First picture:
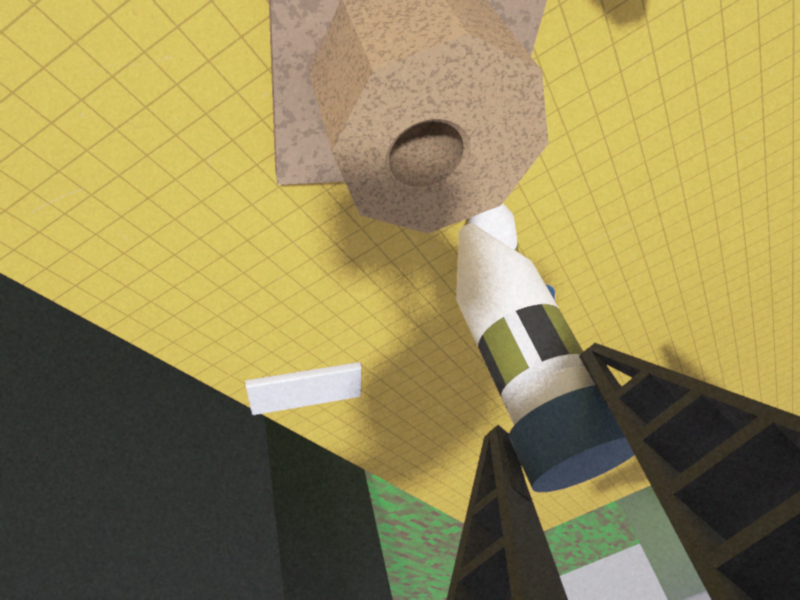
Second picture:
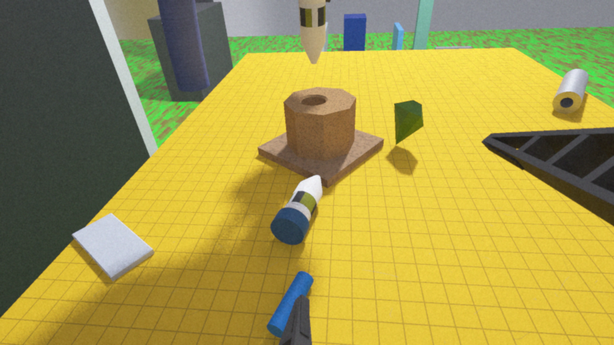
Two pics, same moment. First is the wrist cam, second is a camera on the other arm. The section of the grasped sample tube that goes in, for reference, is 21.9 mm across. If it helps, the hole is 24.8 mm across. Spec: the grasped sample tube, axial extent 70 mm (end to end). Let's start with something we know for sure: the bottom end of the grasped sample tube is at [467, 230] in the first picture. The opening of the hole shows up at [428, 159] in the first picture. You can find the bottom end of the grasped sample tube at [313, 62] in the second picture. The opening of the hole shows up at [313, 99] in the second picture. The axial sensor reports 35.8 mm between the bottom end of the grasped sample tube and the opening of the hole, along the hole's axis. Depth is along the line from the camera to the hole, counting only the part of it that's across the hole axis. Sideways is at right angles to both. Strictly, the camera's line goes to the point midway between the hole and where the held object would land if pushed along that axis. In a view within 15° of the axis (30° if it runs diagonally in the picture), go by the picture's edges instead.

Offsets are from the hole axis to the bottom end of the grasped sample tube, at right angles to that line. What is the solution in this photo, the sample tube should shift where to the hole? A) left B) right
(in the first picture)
A
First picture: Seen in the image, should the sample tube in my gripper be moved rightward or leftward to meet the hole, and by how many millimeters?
Leftward, 1.7 mm
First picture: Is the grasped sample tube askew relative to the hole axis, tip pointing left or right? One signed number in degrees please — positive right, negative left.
-2
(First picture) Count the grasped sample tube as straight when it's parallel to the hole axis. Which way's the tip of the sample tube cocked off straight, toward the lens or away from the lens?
Toward
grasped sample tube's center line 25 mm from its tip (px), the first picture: [503, 300]
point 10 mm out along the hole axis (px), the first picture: [437, 178]
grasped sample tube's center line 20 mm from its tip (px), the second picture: [313, 40]
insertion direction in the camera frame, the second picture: [0.05, 0.81, 0.58]
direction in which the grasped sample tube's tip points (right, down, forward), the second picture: [0.04, 0.74, 0.68]
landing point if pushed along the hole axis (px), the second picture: [315, 99]
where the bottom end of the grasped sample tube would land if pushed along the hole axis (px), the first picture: [432, 156]
